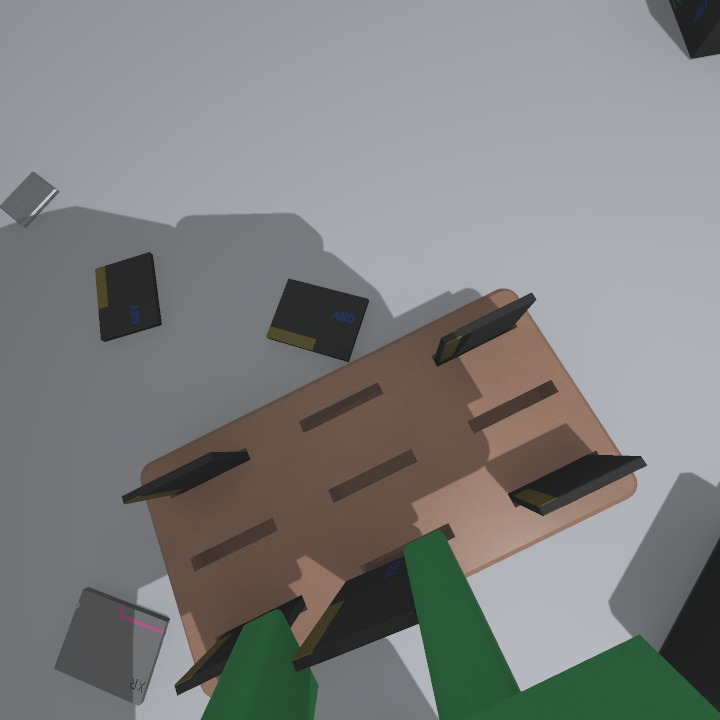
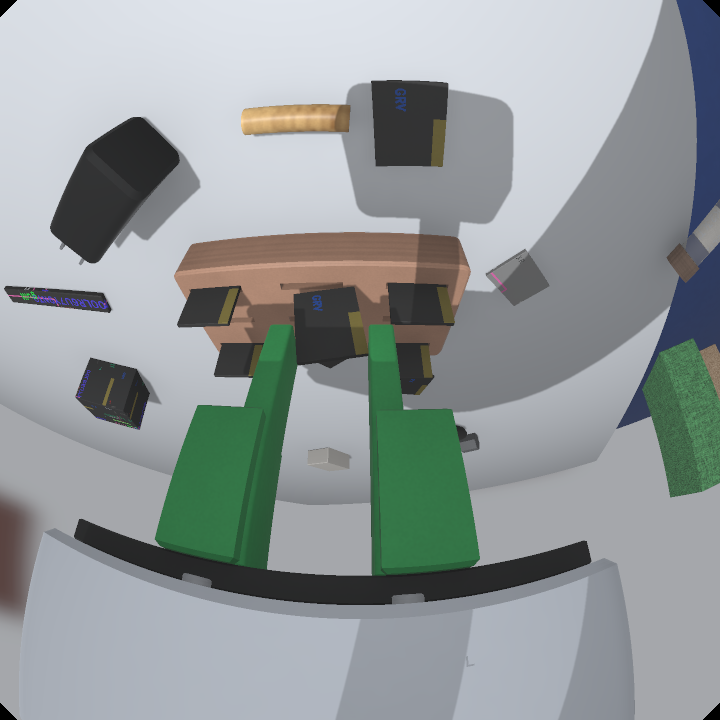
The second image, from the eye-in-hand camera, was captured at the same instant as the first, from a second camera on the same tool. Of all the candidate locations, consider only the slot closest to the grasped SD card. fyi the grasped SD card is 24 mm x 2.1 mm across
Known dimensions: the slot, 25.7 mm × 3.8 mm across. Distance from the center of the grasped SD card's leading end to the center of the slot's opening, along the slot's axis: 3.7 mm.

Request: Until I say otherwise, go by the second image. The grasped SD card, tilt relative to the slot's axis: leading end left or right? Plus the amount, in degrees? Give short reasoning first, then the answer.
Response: Leading end at (324,291)
30 mm back along its center line: (332,354)
If it were straight, that would be at (317,356)
The difference has a component of 14.2 px right
At about 2.98 px/mm, that's 14.2 / 2.98 = 4.8 mm
Its rear end leans asin(4.8 / 30) = 9° that way, so its leading end points left
Answer: left, 9°
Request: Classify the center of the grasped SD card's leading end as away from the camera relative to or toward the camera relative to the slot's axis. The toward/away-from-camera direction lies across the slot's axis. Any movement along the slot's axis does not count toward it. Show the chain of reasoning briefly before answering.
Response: The second image: leading end at (324,291), slot at (311,285)
The first image: leading end at (388,567), slot at (407,551)
Let g be the gap along the axis, d the offset away from the second image's camera, and s the offset to the right in the second image
s ≈ 5.3 mm
In the second image it looks 1.5 mm out along the axis: 0.71 g + 0.7 d - 0.02 s = 1.5
In the first image it looks 3.6 mm out along the axis: 0.24 g - 0.94 d + 0.25 s = 3.6
Solving: g = 3.7 mm, d = -1.5 mm
Answer: toward
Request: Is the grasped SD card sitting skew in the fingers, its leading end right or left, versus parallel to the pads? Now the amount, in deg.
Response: left, 9°
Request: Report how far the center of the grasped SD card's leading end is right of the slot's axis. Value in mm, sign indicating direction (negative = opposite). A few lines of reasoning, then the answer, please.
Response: Leading end at (324,291), slot at (311,285)
Gap along the axis ≈ 3.7 mm
Pushed straight in, it lands at (324,284)
Its miss has a component of 13.2 px right
Scale that way ≈ 2.48 px/mm
Offset = 13.2 / 2.48 = 5.3 mm
Answer: 5.3
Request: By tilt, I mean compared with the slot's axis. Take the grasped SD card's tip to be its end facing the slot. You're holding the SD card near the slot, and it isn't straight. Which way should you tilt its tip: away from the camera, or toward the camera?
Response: toward
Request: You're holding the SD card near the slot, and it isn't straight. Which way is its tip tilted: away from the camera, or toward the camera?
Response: away
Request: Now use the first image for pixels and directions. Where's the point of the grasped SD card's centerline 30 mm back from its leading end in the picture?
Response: (356,635)
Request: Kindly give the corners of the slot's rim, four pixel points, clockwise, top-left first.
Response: (360,566), (448,522), (455,537), (366,580)
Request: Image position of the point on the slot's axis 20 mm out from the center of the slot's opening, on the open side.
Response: (408,577)
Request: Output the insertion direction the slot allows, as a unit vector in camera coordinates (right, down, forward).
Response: [0.12, 0.22, 0.97]
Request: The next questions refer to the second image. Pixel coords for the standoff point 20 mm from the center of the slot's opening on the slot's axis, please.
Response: (305,324)
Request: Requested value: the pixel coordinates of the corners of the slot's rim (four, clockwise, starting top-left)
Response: (279,283), (342,282), (343,288), (281,290)
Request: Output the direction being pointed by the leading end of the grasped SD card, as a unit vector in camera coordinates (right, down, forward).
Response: [-0.16, -0.83, 0.53]
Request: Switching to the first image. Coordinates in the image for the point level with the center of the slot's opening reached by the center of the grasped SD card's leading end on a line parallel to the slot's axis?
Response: (389,562)
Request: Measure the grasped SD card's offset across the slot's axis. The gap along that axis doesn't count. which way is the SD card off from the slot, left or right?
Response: left
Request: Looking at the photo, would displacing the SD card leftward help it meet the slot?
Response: No
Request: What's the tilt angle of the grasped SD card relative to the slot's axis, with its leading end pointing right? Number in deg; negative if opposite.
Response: 8
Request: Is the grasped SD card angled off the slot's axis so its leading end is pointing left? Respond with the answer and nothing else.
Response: no
